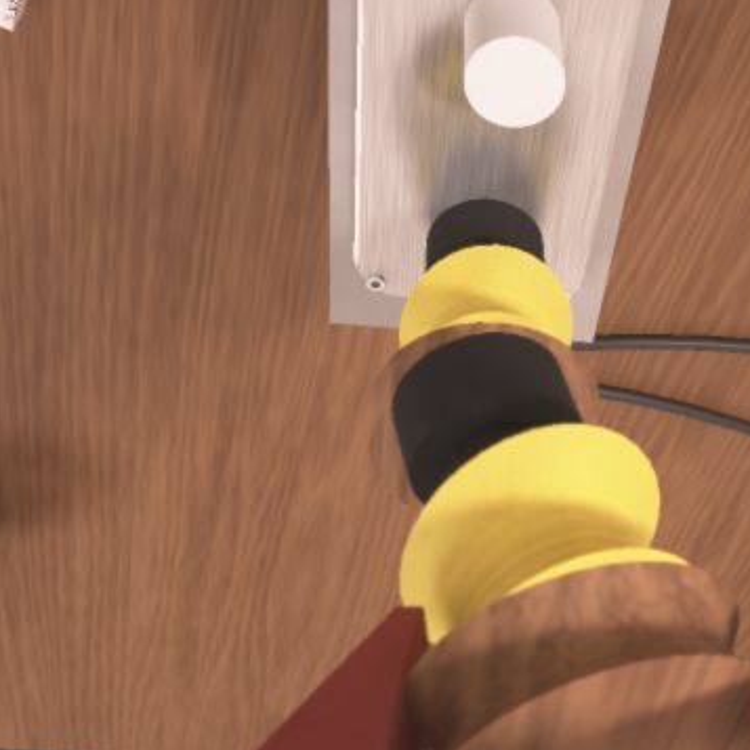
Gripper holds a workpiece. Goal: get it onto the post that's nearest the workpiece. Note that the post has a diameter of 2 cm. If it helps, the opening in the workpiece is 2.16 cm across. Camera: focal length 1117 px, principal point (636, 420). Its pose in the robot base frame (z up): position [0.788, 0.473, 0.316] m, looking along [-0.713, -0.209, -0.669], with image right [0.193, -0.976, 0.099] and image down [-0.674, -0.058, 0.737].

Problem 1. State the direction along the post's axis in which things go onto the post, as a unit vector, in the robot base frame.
[0.00, 0.00, -1.00]
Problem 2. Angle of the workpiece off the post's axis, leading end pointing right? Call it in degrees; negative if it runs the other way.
-14
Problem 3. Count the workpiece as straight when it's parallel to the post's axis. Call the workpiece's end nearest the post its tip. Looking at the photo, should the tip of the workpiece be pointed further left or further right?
It should be pointed further right.
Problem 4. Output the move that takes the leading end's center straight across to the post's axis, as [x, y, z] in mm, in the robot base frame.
[17.3, -5.9, 0.0]
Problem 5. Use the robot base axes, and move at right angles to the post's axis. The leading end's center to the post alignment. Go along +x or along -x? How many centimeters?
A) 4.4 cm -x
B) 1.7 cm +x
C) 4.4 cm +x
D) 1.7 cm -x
B
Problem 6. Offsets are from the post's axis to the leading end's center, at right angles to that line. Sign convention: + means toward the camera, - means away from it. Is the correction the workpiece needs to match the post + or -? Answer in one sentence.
The correction is +.
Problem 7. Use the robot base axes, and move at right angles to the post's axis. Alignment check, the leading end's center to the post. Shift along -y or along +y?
-y
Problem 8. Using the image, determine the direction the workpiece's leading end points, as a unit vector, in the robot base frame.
[-0.04, 0.23, -0.97]
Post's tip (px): (514, 83)
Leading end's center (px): (478, 397)
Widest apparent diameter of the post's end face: 101 px
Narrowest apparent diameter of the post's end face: 89 px
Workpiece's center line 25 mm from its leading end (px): (517, 510)
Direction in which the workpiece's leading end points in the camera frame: [-0.33, -0.70, 0.63]
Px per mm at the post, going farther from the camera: 4.5
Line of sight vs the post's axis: 31 deg
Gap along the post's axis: 7.0 cm
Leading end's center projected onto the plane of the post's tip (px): (476, 153)
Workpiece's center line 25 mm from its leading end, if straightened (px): (479, 516)
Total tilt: 14 deg
